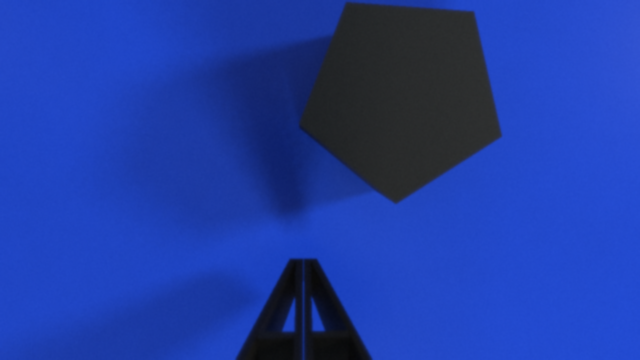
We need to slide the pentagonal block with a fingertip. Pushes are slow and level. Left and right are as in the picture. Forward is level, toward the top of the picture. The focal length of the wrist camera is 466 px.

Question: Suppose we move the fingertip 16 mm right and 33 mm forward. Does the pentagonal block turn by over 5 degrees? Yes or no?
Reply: No
